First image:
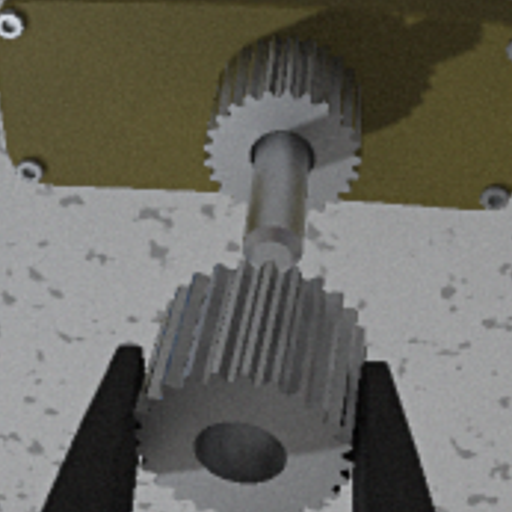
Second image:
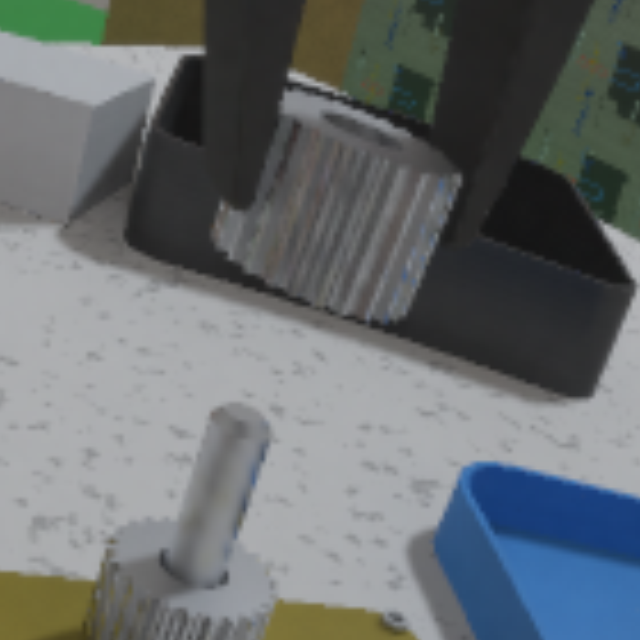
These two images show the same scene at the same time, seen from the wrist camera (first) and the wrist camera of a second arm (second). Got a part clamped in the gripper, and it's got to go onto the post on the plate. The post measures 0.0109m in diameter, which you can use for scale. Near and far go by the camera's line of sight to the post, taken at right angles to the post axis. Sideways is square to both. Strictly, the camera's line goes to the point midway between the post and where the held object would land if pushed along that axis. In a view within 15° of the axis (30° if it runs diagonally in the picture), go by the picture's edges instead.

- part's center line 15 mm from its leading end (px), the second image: (344, 180)

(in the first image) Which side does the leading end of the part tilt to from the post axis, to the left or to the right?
right
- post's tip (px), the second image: (245, 413)
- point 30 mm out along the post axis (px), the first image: (258, 379)
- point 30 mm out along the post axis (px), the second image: (296, 245)
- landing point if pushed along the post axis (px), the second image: (256, 438)

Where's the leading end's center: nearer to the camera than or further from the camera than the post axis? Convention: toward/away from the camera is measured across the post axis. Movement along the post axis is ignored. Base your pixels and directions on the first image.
nearer

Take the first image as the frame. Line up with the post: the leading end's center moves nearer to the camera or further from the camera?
further
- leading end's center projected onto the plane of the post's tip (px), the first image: (276, 220)
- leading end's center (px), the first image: (264, 339)
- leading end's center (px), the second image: (309, 270)
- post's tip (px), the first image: (271, 256)
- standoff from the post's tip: 29.3 mm

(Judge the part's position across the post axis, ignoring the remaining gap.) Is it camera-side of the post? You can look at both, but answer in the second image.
Yes.
